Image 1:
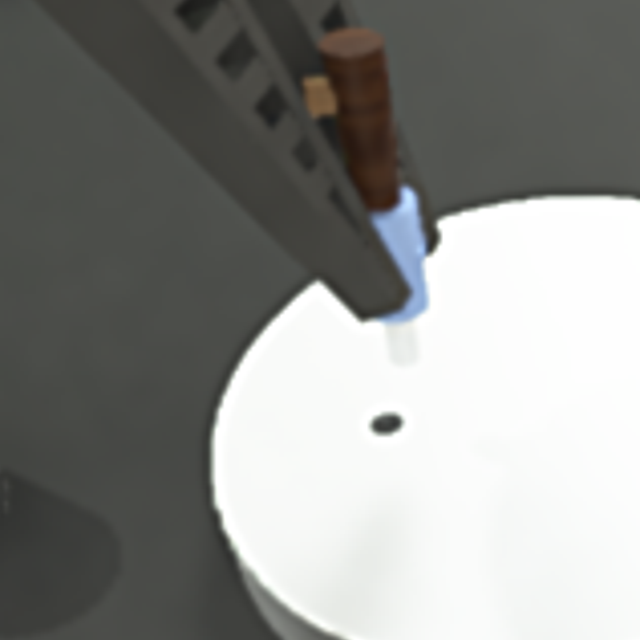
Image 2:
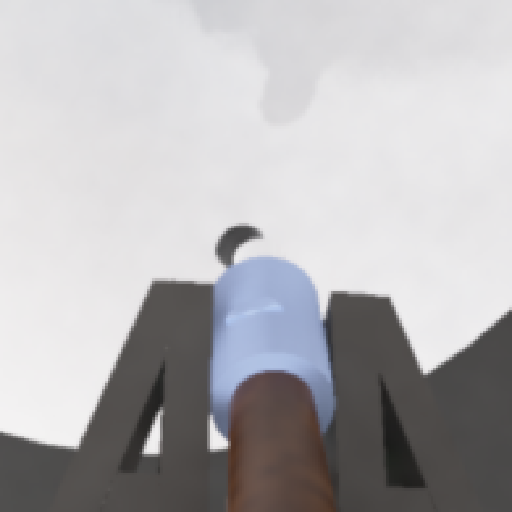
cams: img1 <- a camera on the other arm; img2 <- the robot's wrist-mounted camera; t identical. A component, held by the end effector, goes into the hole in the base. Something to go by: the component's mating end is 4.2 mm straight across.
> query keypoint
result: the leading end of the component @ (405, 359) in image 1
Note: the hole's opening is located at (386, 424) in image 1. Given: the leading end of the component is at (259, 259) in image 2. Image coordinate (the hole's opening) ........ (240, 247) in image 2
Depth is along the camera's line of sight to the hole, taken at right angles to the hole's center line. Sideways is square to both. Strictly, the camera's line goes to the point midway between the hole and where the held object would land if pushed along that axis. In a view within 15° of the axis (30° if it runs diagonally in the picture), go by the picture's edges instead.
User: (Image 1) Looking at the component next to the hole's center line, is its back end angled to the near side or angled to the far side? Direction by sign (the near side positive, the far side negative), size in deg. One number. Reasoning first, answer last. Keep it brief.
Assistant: Tip at (405, 359)
30 mm back along its center line: (365, 126)
If it were straight, that would be at (350, 154)
The difference has a component of 28.7 px to the far side
At about 5.69 px/mm, that's 28.7 / 5.69 = 5.0 mm
Its back end leans asin(5.0 / 30) = 10° that way, so its tip points to the near side
Answer: -10

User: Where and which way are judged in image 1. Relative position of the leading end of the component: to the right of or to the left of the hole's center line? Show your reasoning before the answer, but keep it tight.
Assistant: Tip at (405, 359), hole at (386, 424)
Gap along the axis ≈ 10.1 mm
Pushed straight in, it lands at (421, 420)
Its miss has a component of 34.6 px right
Scale that way ≈ 8.35 px/mm
Offset = 34.6 / 8.35 = 4.1 mm
Answer: right
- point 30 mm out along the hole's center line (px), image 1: (331, 231)
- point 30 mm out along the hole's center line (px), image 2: (335, 449)
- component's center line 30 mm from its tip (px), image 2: (279, 491)
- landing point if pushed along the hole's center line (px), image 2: (233, 204)
